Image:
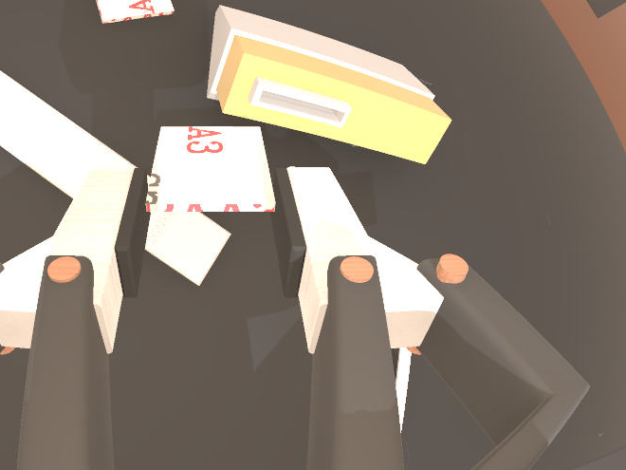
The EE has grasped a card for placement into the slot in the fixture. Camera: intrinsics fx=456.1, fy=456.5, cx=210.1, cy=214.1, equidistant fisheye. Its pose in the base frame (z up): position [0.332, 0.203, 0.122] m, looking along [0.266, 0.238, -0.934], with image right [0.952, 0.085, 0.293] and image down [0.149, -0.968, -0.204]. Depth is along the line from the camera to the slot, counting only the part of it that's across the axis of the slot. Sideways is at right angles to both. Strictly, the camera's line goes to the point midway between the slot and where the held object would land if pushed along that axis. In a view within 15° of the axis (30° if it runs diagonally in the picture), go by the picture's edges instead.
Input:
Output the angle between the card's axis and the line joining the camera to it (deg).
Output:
27

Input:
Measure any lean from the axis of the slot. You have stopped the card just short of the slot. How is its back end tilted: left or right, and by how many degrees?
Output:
Left, 4°

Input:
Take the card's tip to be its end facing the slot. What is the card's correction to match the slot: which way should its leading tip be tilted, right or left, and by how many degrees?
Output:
Left, 4 degrees

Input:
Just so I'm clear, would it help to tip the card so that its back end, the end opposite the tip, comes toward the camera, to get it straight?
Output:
No

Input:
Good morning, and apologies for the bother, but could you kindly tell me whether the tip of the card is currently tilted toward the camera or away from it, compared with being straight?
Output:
Away

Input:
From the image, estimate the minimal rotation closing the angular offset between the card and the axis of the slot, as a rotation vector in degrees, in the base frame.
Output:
[2, 4, 6]

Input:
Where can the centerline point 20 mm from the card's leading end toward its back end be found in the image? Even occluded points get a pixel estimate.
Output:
(210, 173)

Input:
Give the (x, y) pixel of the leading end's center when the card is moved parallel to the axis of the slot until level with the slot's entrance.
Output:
(206, 110)

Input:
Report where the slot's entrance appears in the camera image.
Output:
(303, 106)

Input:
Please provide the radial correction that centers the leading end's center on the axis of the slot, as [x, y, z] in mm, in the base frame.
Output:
[25.3, 4.5, 6.0]

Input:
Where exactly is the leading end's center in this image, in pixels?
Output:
(210, 129)

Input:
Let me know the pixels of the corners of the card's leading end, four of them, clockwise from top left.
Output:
(161, 126), (259, 126), (259, 134), (161, 134)

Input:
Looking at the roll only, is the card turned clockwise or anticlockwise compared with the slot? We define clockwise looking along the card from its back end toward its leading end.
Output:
anticlockwise

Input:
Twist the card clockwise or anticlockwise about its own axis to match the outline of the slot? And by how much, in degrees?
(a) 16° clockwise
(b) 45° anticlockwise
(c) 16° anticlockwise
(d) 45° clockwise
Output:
a

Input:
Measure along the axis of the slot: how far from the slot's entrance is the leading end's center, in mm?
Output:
10 mm

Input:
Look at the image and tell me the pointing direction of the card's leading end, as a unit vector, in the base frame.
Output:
[0.12, 0.77, -0.62]

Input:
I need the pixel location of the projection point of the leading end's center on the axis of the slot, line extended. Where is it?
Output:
(314, 125)

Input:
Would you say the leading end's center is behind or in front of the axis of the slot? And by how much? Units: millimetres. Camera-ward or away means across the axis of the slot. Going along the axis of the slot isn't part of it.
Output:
10 mm in front
